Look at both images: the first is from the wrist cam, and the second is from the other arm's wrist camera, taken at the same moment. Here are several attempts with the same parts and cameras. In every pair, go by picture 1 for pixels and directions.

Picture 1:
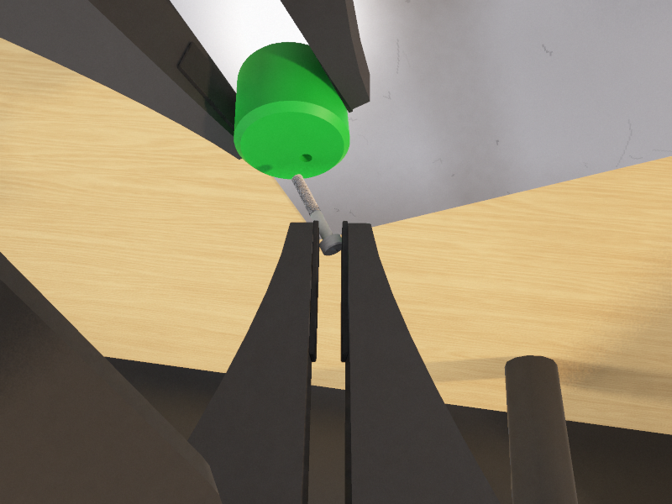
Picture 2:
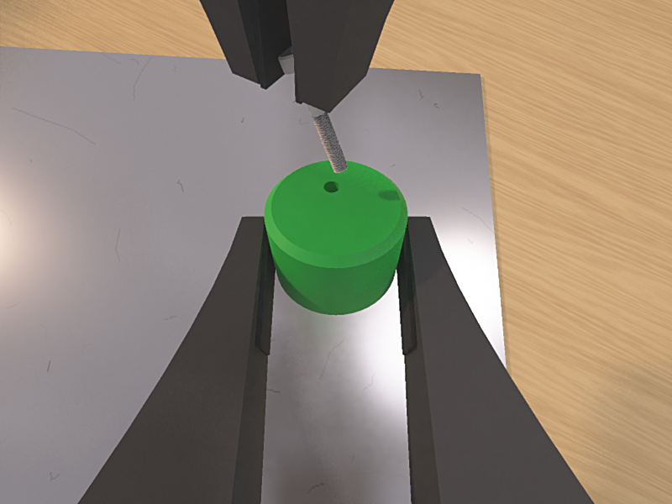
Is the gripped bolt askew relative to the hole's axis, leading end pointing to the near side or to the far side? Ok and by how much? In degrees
2° to the far side
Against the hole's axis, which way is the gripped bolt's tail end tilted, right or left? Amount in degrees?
22° right
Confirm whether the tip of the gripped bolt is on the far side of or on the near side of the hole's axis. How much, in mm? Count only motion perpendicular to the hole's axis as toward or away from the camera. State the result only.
0.6 mm to the near side
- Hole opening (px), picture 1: (305, 158)

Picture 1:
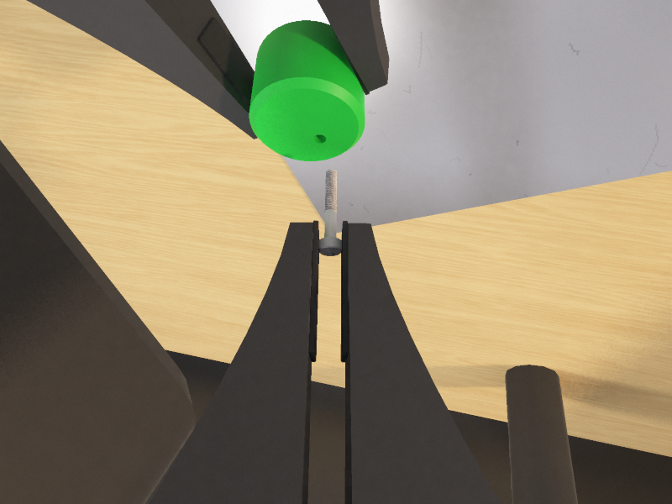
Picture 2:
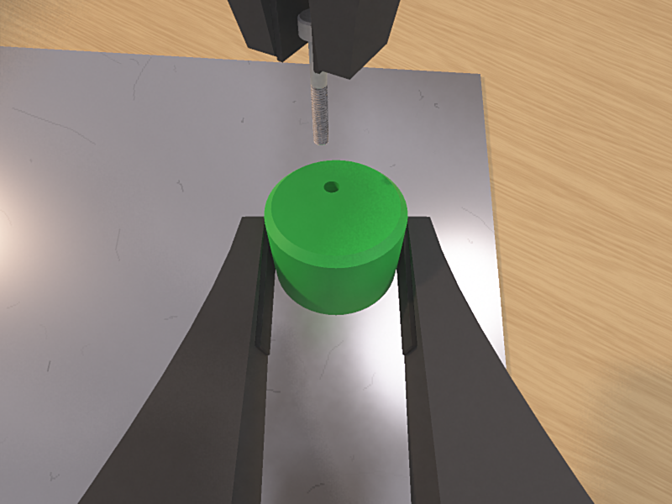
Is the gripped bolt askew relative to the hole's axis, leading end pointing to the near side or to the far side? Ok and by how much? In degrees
0°
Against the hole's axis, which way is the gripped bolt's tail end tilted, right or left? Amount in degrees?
0°
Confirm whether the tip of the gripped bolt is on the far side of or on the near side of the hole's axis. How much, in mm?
1.4 mm to the far side
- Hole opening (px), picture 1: (319, 139)

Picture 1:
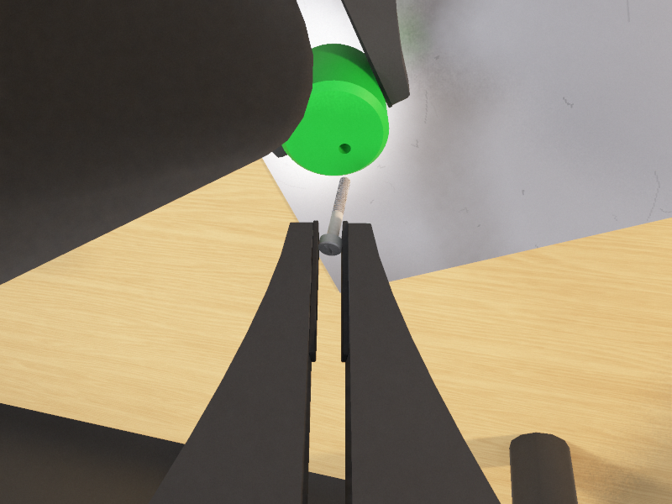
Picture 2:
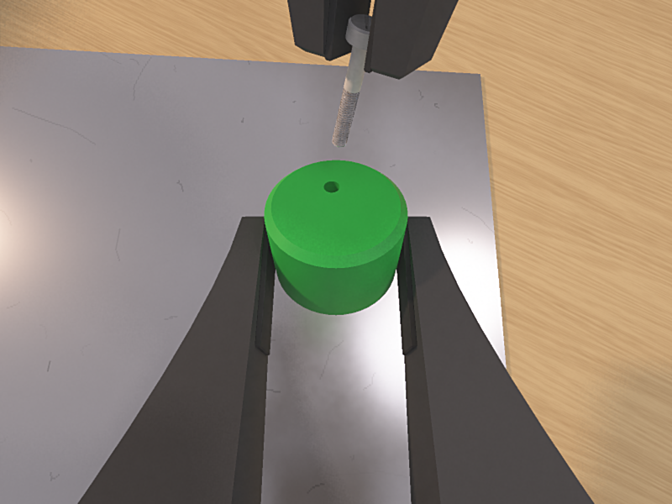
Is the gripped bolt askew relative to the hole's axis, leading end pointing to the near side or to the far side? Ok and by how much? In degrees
3° to the near side
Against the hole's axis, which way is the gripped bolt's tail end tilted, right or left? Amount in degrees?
10° left
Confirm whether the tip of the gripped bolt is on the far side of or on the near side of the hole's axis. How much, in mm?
3.3 mm to the far side
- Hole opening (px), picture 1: (344, 148)
